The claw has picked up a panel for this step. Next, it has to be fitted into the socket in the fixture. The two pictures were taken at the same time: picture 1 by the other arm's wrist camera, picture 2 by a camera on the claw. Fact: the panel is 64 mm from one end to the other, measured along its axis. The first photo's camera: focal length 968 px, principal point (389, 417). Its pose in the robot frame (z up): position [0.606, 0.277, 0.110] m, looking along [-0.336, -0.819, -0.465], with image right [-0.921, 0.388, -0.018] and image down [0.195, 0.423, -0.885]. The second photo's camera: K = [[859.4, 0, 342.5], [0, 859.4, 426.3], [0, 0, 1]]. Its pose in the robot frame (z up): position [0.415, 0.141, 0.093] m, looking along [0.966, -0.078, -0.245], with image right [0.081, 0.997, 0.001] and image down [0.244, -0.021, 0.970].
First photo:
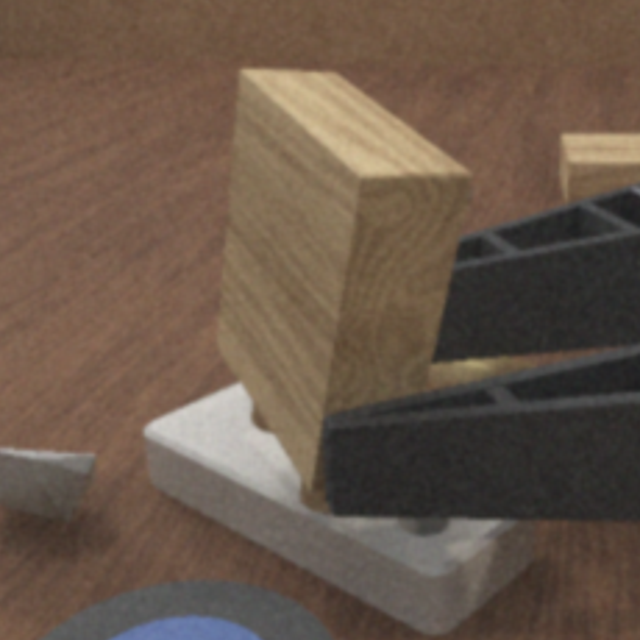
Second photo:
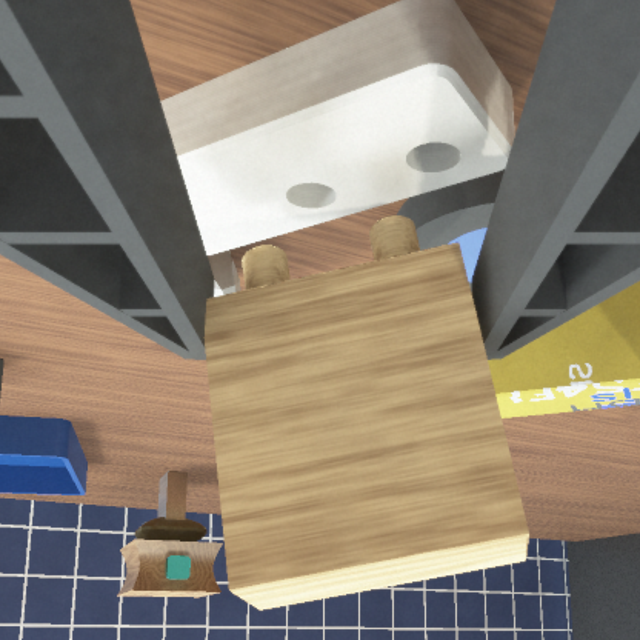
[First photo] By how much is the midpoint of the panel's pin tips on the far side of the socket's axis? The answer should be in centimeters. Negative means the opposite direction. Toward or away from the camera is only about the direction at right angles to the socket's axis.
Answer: 0.5
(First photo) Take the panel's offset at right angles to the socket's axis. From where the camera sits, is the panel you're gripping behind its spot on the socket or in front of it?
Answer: Behind
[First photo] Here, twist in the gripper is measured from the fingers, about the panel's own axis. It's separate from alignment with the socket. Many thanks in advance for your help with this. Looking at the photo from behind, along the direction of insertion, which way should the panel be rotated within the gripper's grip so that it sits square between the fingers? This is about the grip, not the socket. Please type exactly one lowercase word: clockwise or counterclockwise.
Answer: clockwise
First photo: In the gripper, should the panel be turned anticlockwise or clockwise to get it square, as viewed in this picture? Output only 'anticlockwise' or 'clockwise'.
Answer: clockwise
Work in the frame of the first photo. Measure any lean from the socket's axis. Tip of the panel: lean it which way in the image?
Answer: Right
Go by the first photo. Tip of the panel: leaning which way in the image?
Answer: Left
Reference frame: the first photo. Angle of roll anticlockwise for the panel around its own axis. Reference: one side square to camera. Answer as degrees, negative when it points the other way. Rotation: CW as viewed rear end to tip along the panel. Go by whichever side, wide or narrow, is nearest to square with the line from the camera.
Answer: 27.3
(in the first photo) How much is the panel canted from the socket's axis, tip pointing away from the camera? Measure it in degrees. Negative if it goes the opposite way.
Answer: 6.3
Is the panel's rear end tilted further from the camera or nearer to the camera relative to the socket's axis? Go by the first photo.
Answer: nearer
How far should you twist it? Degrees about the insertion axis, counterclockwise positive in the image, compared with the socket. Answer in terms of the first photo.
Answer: +21.8
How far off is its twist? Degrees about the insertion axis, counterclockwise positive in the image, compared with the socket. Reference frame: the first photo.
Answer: -21.8
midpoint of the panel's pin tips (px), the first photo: (296, 460)
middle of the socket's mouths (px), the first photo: (372, 497)
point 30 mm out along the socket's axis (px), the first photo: (368, 349)
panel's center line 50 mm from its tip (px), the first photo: (333, 206)
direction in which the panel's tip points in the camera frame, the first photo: [-0.17, 0.83, 0.54]
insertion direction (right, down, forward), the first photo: [0.02, 0.89, 0.47]
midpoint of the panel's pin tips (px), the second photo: (327, 242)
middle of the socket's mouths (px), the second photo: (369, 177)
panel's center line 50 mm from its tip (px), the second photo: (369, 491)
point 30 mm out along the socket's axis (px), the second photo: (371, 338)
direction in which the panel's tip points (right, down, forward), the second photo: [-0.15, -0.91, 0.38]
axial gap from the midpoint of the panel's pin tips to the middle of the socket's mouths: 0.6 cm
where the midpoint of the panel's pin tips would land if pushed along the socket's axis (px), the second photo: (327, 211)
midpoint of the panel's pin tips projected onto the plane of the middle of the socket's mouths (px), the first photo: (298, 489)
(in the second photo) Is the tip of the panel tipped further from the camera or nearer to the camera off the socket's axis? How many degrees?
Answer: further, 8.6 deg
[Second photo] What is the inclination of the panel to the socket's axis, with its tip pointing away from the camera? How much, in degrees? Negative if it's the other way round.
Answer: 8.6
